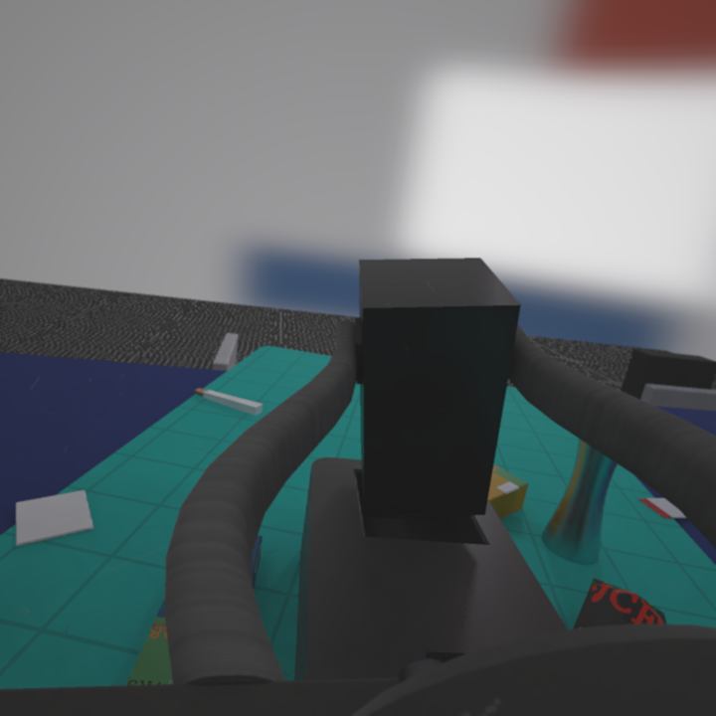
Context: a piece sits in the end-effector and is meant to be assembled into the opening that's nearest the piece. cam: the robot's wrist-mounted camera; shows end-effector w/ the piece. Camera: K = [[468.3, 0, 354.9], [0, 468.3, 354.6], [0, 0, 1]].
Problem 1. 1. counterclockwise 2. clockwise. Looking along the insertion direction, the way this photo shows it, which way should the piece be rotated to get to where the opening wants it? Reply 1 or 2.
1
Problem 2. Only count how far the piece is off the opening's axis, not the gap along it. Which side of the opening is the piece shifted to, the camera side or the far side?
The far side, 3.4 mm.
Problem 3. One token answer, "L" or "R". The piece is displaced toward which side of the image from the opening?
L
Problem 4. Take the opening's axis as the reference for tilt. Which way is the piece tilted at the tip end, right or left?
Right
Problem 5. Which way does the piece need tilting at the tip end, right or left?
Left
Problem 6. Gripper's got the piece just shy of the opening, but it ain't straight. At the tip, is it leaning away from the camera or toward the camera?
Away
